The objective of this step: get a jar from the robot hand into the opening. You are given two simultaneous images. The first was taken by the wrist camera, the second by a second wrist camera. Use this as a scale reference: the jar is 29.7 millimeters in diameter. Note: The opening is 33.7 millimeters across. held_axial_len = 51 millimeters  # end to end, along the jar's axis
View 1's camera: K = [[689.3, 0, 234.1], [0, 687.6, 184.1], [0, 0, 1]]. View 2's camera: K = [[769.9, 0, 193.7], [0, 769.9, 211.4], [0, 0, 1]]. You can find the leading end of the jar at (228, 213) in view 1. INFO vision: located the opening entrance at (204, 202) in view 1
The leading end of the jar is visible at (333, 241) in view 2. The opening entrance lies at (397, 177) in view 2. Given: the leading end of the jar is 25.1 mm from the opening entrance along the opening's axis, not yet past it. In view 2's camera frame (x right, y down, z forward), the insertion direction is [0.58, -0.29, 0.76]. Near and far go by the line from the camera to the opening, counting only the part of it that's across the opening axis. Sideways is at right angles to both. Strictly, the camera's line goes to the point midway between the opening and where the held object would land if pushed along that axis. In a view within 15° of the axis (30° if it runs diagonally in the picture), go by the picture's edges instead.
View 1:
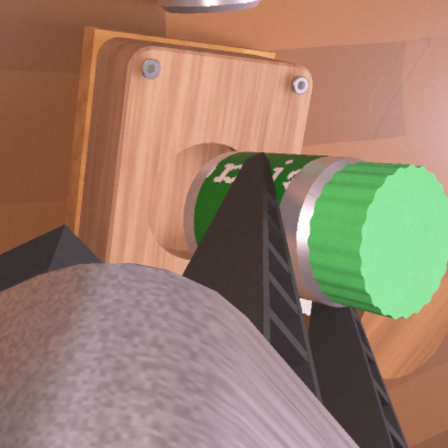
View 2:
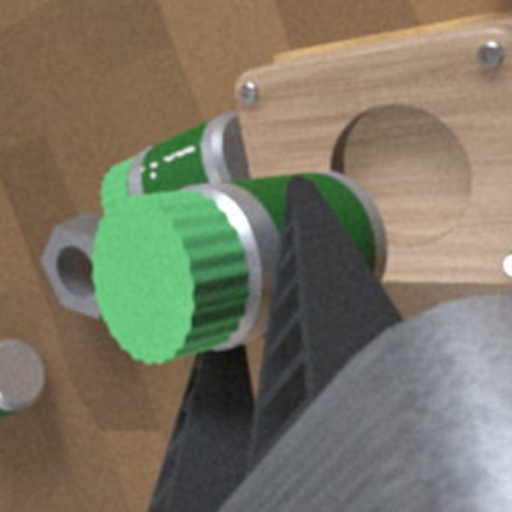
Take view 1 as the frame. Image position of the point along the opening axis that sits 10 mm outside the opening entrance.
(221, 213)

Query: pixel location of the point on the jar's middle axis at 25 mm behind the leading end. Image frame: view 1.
(305, 225)

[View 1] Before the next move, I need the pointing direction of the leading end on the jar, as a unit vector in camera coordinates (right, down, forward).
[-0.65, -0.07, 0.75]

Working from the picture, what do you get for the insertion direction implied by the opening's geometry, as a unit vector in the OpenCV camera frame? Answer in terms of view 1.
[-0.47, -0.27, 0.84]

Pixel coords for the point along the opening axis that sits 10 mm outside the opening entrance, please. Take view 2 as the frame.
(379, 189)

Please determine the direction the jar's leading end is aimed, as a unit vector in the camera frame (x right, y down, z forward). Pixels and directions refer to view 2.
[0.76, -0.10, 0.65]

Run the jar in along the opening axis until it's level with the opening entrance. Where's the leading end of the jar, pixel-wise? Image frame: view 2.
(381, 206)

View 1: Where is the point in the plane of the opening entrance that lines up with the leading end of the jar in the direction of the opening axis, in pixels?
(184, 184)

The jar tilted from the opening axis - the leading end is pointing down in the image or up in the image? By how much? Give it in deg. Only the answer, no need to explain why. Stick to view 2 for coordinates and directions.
8° down

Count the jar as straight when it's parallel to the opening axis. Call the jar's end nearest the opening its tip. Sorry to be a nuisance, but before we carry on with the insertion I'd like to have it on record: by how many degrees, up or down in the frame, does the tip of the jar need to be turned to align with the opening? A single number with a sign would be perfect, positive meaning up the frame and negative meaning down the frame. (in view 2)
+8°

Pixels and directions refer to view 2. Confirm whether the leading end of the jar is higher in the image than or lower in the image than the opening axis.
Lower

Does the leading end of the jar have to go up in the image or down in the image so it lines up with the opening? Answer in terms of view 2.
Up

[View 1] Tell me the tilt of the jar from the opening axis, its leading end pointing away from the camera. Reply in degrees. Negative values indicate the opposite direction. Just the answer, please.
-4

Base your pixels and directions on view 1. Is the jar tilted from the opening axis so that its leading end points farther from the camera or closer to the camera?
Closer
